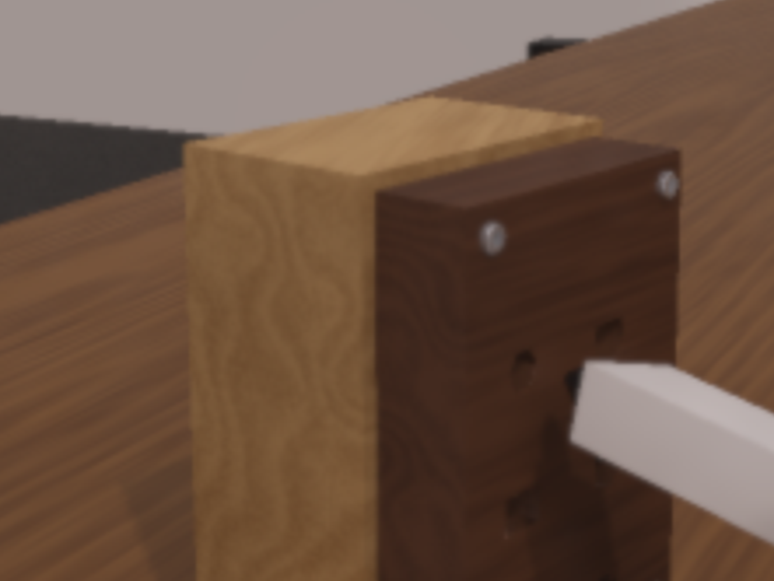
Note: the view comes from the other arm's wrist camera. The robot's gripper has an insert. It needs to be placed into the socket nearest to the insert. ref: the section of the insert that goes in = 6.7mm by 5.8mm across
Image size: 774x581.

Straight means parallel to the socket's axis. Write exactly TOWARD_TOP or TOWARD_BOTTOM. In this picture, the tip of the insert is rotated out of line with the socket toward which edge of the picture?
TOWARD_TOP
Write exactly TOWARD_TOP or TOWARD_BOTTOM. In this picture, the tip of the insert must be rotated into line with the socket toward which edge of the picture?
TOWARD_BOTTOM
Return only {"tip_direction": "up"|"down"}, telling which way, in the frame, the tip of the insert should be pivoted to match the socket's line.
{"tip_direction": "down"}
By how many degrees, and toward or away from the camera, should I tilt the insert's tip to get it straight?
16 degrees, toward the camera.
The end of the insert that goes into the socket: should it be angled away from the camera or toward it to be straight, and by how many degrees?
Toward the camera, 16°
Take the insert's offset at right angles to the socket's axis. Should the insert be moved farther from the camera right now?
No
